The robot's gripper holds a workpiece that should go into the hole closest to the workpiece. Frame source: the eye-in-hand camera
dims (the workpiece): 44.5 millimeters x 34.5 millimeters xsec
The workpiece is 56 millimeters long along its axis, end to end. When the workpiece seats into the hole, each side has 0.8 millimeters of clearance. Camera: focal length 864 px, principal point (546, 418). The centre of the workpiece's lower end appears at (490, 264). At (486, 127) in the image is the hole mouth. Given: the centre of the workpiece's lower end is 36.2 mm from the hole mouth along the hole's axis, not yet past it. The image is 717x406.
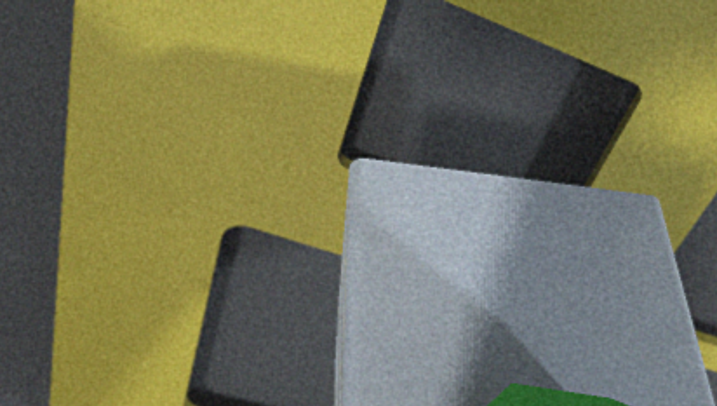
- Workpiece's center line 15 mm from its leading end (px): (497, 338)
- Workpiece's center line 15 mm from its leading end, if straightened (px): (491, 331)
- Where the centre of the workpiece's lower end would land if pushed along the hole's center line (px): (487, 137)
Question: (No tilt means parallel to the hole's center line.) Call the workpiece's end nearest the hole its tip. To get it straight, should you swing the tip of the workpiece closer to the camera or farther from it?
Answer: farther
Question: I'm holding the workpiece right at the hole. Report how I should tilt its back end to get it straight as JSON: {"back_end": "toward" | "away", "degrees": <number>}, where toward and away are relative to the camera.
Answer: {"back_end": "toward", "degrees": 6}
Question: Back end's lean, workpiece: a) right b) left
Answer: a
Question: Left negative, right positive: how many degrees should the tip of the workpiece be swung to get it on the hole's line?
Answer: 3°
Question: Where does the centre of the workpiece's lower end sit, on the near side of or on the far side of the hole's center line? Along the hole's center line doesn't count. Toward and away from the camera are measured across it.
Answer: Far side
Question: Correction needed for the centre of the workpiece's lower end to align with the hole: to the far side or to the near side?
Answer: Near side
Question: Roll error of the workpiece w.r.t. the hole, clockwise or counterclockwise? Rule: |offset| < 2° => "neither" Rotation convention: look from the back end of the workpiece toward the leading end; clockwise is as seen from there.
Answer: Counterclockwise
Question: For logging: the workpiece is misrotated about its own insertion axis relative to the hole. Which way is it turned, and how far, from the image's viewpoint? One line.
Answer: counterclockwise 11 degrees
